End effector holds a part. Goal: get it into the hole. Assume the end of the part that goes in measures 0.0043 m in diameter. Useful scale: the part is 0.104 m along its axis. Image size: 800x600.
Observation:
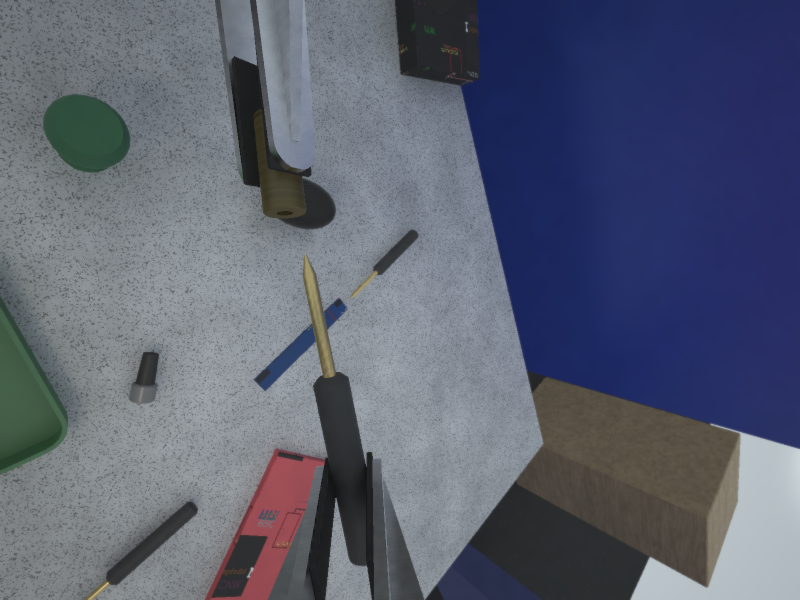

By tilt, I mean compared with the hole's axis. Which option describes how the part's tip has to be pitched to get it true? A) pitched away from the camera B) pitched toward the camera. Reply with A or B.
A

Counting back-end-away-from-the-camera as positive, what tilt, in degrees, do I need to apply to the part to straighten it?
-7 degrees

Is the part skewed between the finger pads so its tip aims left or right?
Left

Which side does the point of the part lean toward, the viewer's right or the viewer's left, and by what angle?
The viewer's left, 6°

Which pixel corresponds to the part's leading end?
(305, 254)

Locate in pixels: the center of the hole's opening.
(284, 213)

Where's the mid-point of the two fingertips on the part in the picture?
(351, 470)

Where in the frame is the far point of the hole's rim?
(285, 215)

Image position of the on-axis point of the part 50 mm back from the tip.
(336, 406)

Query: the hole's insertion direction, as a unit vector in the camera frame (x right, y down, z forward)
[-0.11, -0.99, 0.03]

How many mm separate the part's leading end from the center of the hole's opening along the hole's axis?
13 mm

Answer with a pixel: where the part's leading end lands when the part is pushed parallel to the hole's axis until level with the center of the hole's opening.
(300, 212)

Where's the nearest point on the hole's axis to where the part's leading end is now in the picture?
(289, 255)
